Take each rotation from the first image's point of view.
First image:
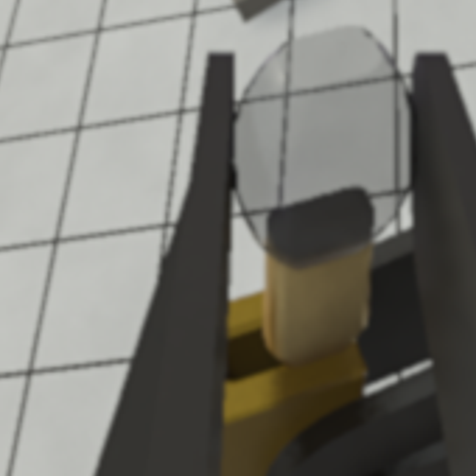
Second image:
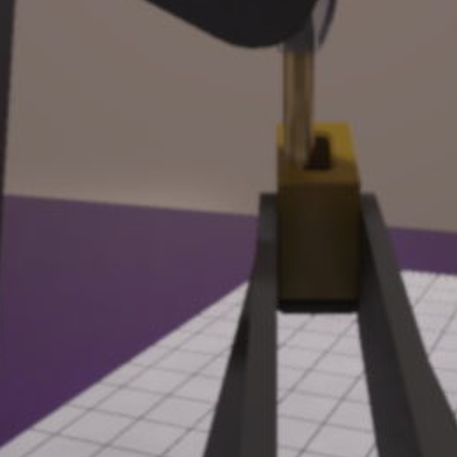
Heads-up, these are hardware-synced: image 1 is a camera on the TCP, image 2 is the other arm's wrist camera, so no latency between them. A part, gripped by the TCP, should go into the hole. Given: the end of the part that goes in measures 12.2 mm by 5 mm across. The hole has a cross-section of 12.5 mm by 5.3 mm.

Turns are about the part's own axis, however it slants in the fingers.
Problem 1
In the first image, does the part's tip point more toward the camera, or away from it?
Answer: away
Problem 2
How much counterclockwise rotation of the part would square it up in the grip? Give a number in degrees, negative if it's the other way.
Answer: -18
